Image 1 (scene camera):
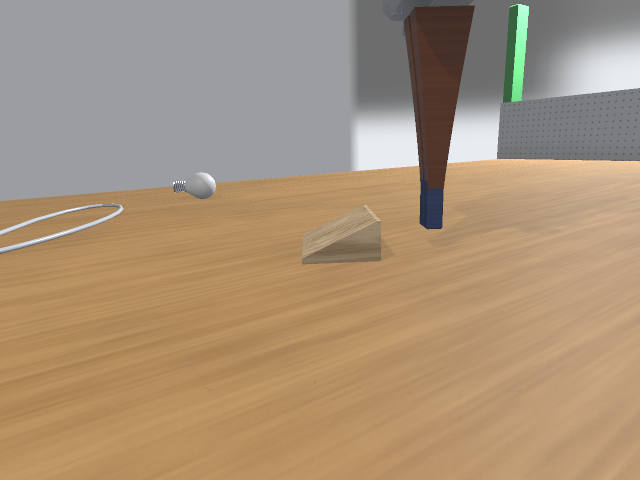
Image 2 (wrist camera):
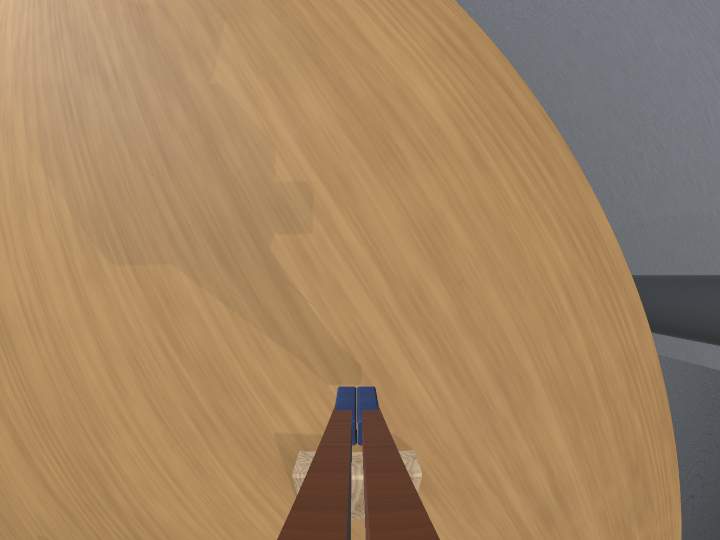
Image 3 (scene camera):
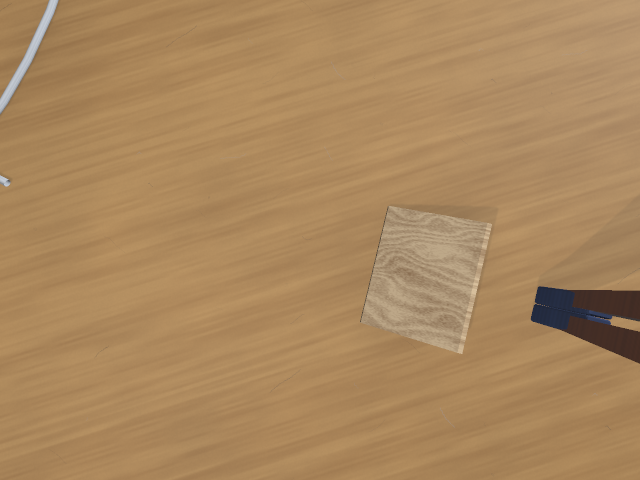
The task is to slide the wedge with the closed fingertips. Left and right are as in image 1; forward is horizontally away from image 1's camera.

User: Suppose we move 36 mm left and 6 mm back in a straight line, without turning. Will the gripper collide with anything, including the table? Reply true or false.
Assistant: true
